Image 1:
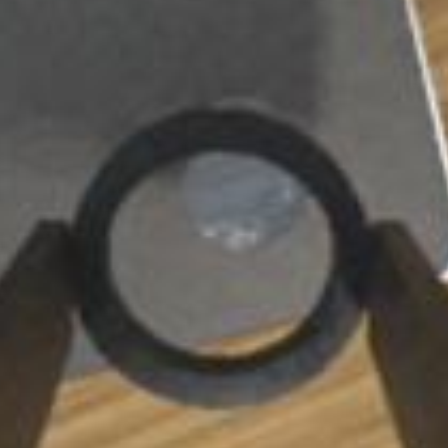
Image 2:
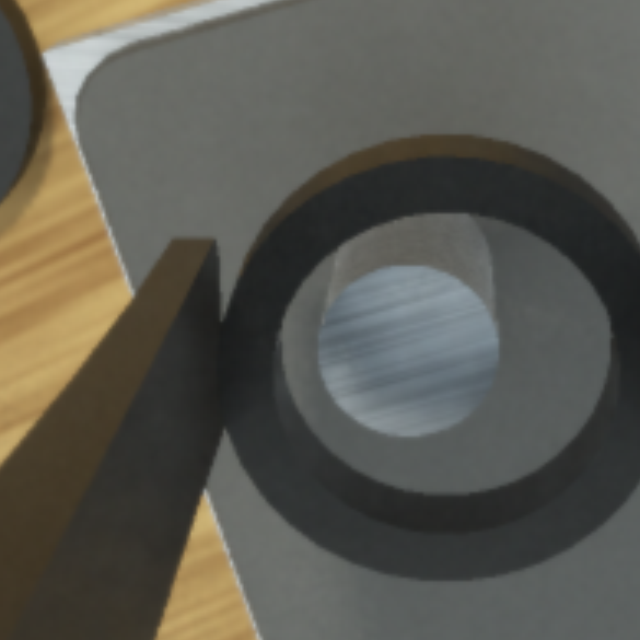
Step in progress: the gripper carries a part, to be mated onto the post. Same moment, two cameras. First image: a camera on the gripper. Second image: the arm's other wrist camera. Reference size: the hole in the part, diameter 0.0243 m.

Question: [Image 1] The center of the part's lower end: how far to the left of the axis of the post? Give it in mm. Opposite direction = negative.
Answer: 3.1
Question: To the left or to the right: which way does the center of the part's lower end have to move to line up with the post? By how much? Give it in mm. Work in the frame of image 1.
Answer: right, 3.1 mm
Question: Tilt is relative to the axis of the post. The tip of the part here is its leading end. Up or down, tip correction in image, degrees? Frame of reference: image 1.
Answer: Up 2°
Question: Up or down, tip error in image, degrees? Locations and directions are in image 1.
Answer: Down 2°
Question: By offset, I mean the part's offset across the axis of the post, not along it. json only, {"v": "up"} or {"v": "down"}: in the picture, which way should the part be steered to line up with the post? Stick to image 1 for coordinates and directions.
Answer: {"v": "up"}
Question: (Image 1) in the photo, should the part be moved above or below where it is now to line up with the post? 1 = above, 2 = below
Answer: 1
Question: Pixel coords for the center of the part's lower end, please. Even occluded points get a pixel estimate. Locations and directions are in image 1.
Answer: (220, 252)
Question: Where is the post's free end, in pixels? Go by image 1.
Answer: (246, 190)
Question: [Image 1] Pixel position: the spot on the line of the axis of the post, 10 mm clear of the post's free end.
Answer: (248, 211)
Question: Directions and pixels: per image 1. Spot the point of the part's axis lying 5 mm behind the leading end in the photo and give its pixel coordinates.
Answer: (220, 264)
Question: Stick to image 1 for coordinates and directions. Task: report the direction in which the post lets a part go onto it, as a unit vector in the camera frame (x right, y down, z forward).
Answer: [0.00, -0.32, 0.95]
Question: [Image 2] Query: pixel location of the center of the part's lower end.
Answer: (446, 346)
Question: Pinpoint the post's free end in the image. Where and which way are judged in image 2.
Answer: (408, 352)
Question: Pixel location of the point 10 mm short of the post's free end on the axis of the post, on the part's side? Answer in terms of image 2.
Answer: (405, 395)
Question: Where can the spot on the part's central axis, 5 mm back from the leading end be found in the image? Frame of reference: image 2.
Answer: (446, 371)
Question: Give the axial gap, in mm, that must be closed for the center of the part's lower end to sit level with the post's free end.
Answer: 11.2 mm
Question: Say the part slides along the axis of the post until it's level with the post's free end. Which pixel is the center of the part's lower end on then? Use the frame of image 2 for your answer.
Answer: (446, 300)
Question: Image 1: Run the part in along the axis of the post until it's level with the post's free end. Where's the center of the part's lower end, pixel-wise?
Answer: (220, 225)
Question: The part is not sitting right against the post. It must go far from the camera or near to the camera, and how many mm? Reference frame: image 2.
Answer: Far from the camera, by 4.4 mm.
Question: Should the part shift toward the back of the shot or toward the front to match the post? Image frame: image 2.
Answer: Toward the back
